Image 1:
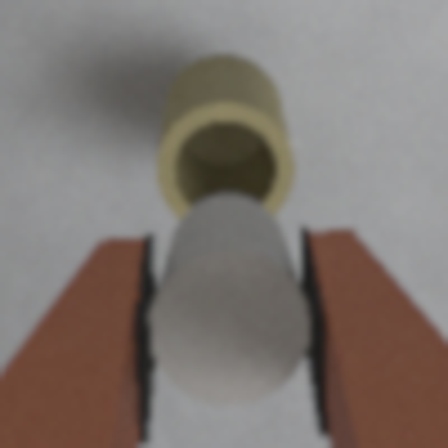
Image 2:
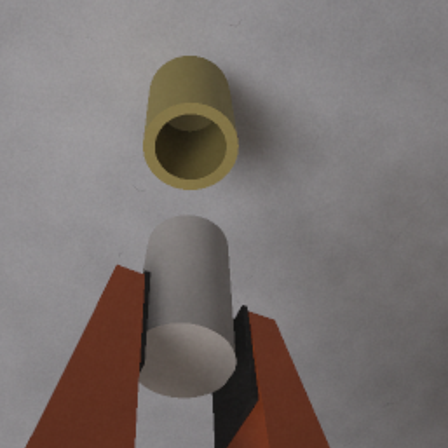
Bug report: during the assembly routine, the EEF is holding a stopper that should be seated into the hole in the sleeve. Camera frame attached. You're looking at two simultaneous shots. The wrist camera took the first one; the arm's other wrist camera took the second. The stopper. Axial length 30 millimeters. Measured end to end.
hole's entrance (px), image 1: [225, 170]
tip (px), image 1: [228, 252]
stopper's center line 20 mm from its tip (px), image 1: [229, 298]
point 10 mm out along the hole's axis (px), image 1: [226, 190]
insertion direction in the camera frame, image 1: [-0.04, -0.21, 0.98]
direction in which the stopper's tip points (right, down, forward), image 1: [-0.04, -0.10, 0.99]
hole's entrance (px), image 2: [190, 147]
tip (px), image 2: [187, 247]
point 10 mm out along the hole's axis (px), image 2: [191, 165]
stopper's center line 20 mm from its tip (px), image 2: [184, 318]
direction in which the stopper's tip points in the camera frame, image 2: [0.04, -0.42, 0.91]
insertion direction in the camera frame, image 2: [0.00, -0.33, 0.94]
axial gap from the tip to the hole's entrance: 42 mm
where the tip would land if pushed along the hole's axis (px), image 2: [186, 155]
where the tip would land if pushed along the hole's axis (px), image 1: [224, 156]
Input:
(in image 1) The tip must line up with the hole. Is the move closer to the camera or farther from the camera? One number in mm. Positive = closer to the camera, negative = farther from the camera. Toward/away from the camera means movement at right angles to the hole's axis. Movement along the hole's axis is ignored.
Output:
-2
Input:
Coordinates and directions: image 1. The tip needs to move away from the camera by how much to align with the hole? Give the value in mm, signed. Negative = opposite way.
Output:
2
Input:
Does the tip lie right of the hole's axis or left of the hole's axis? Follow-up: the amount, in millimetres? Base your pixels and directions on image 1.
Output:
0 mm
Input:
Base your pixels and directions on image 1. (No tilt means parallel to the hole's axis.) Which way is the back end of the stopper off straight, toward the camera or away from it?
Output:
Toward the camera, by 6°.
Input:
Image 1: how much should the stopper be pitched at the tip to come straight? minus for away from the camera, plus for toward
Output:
+6°
